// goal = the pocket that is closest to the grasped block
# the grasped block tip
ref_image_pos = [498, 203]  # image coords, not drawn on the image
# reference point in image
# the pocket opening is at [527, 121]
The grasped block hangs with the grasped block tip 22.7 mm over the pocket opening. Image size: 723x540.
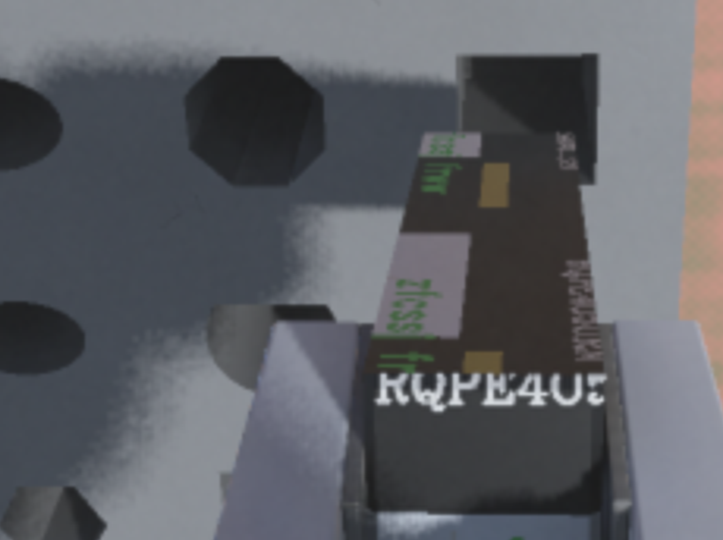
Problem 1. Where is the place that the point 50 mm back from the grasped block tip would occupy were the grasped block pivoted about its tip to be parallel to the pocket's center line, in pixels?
[498, 442]
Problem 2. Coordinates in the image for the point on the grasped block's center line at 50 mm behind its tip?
[490, 355]
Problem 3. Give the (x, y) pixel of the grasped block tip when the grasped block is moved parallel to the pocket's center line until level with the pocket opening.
[498, 128]
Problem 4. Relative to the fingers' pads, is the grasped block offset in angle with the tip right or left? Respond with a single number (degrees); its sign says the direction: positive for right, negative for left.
+1.3
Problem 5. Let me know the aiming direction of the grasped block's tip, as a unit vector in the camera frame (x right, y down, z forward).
[0.03, -0.33, 0.94]
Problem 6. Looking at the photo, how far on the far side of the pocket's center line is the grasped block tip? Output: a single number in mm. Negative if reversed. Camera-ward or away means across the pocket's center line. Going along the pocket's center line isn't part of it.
+0.8
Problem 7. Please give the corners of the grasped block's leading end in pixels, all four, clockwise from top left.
[432, 138], [565, 139], [563, 266], [434, 265]
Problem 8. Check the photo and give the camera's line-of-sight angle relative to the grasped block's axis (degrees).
15.1°
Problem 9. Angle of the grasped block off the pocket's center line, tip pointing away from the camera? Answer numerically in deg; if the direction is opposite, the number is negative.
+9.8
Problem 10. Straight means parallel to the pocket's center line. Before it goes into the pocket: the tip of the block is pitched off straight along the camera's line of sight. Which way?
Away from the lens
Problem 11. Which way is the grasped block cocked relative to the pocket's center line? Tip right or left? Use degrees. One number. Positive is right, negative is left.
+0.6
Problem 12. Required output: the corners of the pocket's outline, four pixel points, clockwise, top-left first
[456, 54], [599, 54], [595, 185], [458, 185]
